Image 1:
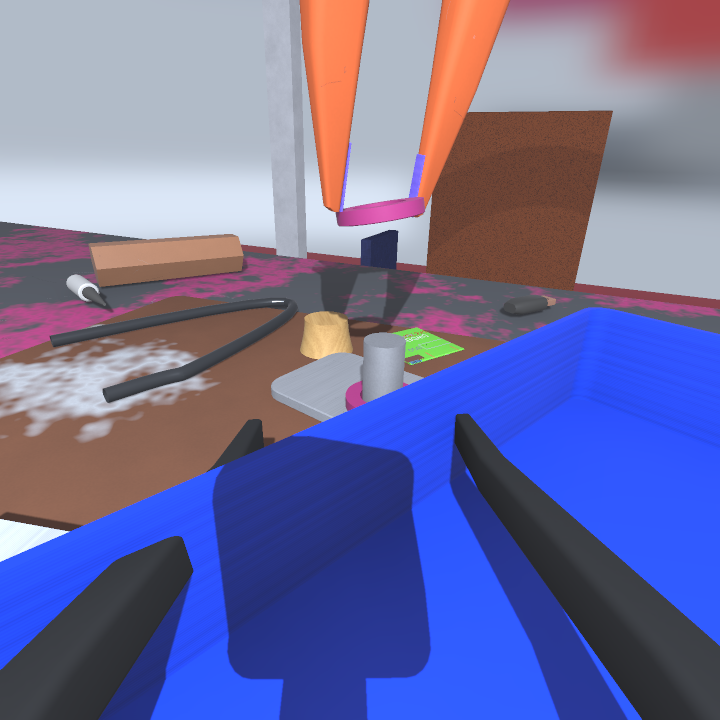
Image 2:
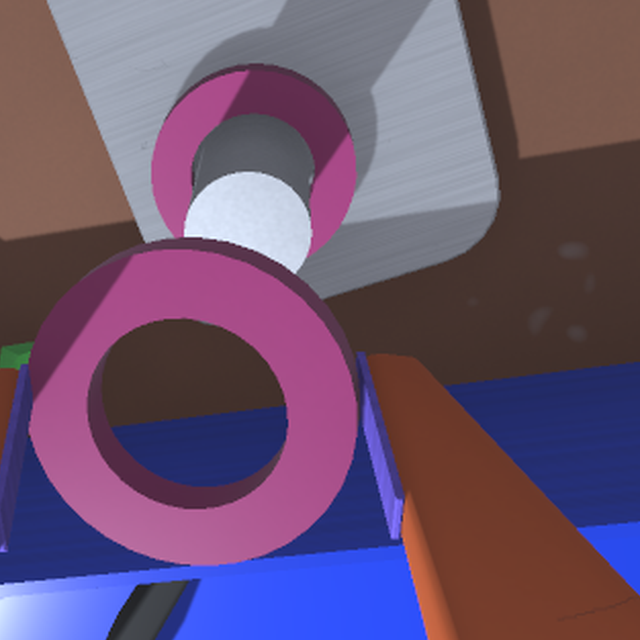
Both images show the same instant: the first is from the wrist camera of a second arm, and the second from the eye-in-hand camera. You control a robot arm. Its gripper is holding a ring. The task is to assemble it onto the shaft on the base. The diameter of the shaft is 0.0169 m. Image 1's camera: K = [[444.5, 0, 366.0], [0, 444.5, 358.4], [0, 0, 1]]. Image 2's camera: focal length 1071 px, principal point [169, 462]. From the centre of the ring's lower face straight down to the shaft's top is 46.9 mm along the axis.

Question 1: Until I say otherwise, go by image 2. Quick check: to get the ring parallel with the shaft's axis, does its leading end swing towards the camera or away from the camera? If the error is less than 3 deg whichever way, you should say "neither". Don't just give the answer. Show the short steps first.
Leading end at [196, 398]
10 mm back along its center line: [173, 439]
If it were straight, that would be at [187, 452]
The difference has a component of 10.8 px towards the camera
At about 9.65 px/mm, that's 10.8 / 9.65 = 1.1 mm
Its rear end leans asin(1.1 / 10) = 6° that way, so its leading end points away from the camera
Answer: Towards

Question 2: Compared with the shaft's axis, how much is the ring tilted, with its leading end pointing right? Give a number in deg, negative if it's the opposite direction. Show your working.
Leading end at [196, 398]
10 mm back along its center line: [173, 439]
If it were straight, that would be at [187, 452]
The difference has a component of 16.0 px left
At about 11.34 px/mm, that's 16.0 / 11.34 = 1.4 mm
Its rear end leans asin(1.4 / 10) = 8° that way, so its leading end points right
Answer: 8

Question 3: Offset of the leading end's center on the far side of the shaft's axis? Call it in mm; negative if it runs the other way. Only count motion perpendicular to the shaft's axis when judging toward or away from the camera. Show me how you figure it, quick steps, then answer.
Image 2: leading end at [196, 398], shaft at [247, 234]
Image 1: leading end at [381, 218], shaft at [384, 340]
Let g be the gap along the axis, d the offset away from image 2's camera, and s the offset to the right in image 2
s ≈ -3.5 mm
In image 2 it looks 15.7 mm out along the axis: 0.35 g + 0.94 d + 0.03 s = 15.7
In image 1 it looks 43.0 mm out along the axis: 0.93 g - 0.32 d + 0.18 s = 43.0
Solving: g = 46.7 mm, d = -0.6 mm
Answer: -0.6
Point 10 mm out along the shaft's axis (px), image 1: [385, 316]
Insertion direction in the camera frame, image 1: [-0.03, 0.91, 0.41]
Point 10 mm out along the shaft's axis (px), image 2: [244, 262]
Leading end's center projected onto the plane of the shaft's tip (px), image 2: [221, 228]
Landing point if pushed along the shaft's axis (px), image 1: [376, 341]

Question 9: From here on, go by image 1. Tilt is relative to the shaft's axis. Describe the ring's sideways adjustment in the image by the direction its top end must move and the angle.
Right, 10°

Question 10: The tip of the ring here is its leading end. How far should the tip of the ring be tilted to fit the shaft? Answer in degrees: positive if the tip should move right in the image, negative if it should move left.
-10°
